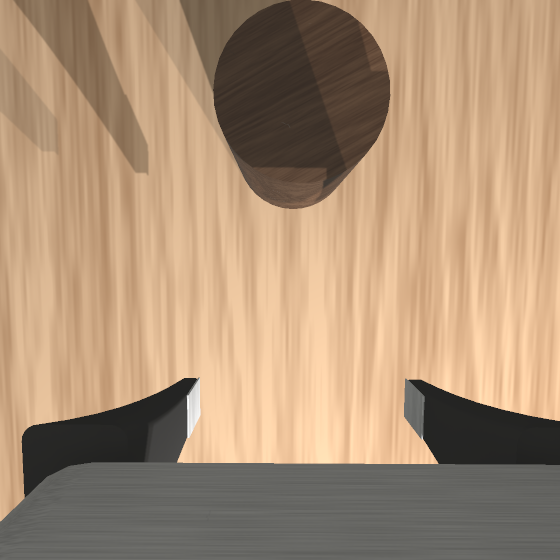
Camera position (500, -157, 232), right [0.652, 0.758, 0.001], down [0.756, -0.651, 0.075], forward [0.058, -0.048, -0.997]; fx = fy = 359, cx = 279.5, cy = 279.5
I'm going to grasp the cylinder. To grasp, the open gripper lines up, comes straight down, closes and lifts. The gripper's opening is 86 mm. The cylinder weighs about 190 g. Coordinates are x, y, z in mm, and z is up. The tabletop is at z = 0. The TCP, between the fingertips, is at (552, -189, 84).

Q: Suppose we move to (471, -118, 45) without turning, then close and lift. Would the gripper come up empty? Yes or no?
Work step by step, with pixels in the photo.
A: Open fingertips: (214, 158) and (383, 159)
Their height above the table: 45 mm
Way in: clear.
The fingers overlap it by 40 mm from their tips.
Width at the pads: 67 mm
Once gripped, the pads press on it about 10° from head-on.
Weight: about 190 g
Center of mass: (296, 130), 15 mm horizontally from the middle of where it's gripped
The pads can hold that.
Answer: No

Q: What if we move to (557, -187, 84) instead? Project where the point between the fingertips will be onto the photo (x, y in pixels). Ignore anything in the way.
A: (311, 401)

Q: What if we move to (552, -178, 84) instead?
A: (322, 380)

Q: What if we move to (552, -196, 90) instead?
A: (291, 413)

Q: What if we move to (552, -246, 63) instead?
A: (210, 453)

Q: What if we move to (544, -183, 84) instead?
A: (300, 374)

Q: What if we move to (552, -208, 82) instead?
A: (268, 423)
